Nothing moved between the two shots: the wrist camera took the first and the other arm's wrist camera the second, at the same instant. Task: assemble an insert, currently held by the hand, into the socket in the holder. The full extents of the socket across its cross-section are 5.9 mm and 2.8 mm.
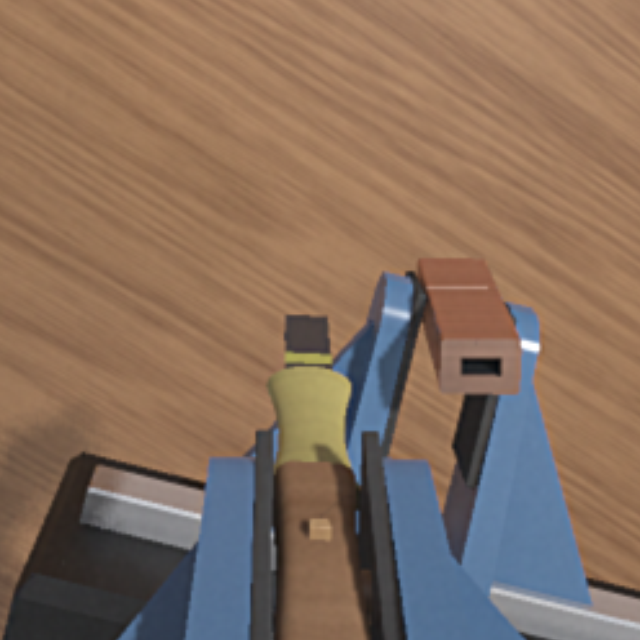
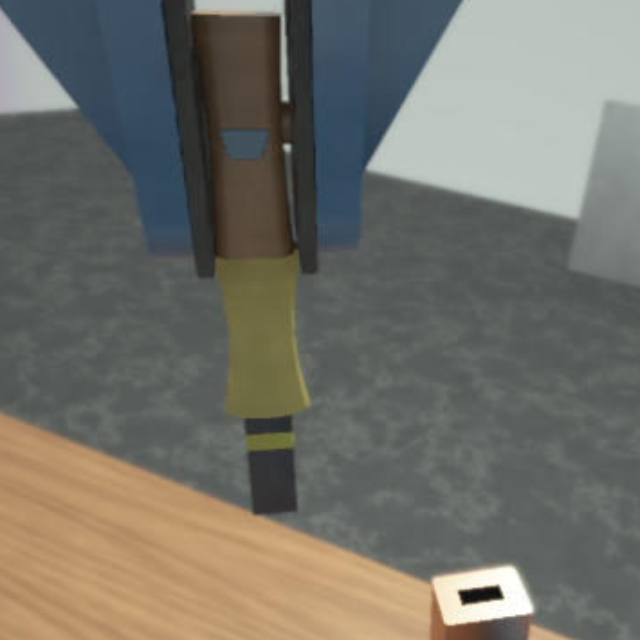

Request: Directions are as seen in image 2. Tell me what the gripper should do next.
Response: Turn the insert 2 degrees counterclockwise, as seen from its back end. Move the insert 26.7 mm right and 7.1 mm toward the camera. Then push it straight in.
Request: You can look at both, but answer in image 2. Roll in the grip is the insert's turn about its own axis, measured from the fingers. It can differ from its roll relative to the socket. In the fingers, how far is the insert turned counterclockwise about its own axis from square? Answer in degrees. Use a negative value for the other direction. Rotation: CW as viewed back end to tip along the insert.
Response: -2
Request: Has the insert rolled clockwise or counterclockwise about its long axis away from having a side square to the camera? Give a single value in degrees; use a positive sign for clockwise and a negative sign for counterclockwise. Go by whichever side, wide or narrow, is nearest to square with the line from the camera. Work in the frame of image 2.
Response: 3
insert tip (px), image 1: (306, 323)
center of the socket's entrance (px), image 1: (481, 366)
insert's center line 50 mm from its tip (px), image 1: (318, 603)
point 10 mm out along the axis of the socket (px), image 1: (494, 405)
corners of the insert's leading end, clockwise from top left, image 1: (285, 313), (327, 315), (326, 333), (284, 331)
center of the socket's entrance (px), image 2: (481, 594)
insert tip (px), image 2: (275, 507)
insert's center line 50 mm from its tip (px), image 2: (244, 112)
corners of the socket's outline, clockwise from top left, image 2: (456, 590), (499, 584), (505, 599), (461, 605)
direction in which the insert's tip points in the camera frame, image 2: [-0.04, 0.90, 0.44]
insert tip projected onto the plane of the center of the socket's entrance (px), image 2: (279, 562)
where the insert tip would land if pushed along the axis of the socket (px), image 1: (304, 292)
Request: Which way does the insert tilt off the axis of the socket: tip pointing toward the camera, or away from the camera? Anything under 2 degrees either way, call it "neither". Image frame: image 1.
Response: neither
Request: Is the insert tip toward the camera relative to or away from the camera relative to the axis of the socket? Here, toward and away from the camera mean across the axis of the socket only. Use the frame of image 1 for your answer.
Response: toward
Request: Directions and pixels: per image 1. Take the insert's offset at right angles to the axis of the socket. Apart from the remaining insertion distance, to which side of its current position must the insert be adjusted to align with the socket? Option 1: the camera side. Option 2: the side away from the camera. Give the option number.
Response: 2
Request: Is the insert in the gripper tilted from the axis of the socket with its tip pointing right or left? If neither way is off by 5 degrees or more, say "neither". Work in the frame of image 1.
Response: neither
